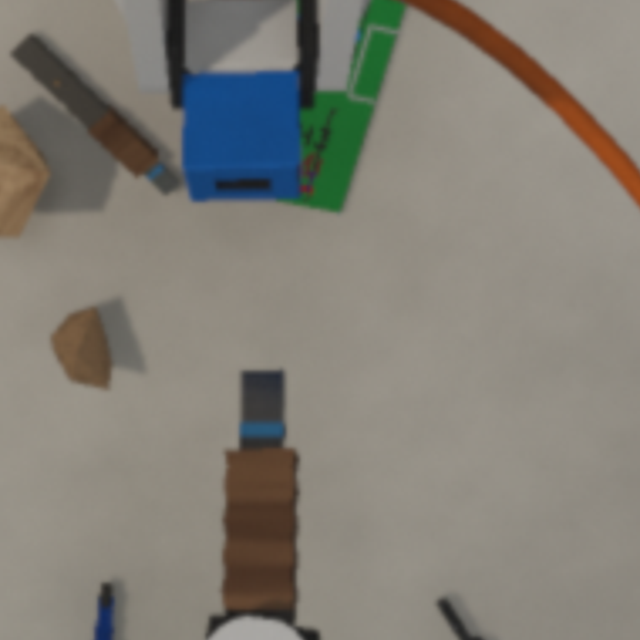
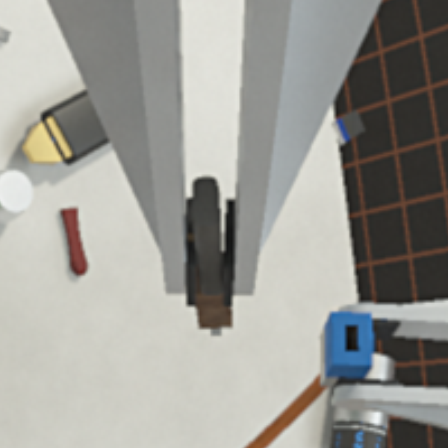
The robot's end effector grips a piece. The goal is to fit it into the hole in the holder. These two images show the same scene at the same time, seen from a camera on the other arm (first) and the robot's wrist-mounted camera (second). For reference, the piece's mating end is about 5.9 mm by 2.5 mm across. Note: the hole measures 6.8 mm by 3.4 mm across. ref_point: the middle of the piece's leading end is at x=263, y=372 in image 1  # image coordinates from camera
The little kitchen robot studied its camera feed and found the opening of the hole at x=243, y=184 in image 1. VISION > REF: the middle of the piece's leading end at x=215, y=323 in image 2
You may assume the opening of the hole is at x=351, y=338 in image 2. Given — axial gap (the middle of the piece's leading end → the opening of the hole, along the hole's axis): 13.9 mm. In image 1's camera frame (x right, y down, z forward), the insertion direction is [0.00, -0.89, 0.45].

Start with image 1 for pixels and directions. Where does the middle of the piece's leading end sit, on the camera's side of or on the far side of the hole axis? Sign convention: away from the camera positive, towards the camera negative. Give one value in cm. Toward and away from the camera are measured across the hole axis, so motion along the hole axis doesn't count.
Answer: 3.3

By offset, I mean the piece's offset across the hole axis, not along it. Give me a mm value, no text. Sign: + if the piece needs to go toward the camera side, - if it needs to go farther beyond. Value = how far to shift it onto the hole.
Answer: 33

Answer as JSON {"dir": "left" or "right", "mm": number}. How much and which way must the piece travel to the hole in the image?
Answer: {"dir": "left", "mm": 3}

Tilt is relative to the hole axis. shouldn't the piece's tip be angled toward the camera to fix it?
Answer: no

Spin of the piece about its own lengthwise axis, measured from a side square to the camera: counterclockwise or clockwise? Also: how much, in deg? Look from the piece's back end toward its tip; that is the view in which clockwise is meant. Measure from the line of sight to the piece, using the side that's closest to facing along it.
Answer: Unclear from this view: probably between 4 degrees clockwise and 33 degrees counterclockwise. I'd look again from closer, or from another side.

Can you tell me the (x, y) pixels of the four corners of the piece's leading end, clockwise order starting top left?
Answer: x=241, y=370, x=284, y=369, x=285, y=373, x=243, y=374

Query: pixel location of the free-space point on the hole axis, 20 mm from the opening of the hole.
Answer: x=243, y=344

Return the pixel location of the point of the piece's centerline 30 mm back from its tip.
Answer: x=260, y=588

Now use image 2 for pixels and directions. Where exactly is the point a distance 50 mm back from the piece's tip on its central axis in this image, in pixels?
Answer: x=208, y=238

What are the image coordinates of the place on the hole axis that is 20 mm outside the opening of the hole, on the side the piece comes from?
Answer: x=364, y=314

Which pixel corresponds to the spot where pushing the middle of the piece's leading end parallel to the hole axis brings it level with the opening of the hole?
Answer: x=215, y=339

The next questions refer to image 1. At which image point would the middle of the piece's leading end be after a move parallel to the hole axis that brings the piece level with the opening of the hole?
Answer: x=263, y=277

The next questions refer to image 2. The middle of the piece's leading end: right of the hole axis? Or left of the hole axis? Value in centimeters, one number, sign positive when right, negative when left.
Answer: -3.2

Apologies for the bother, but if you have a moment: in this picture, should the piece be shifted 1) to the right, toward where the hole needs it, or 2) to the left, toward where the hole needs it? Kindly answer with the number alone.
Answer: 1

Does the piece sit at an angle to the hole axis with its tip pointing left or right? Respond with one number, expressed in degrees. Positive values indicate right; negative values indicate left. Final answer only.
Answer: 2

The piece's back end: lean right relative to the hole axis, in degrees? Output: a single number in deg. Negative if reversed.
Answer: -2
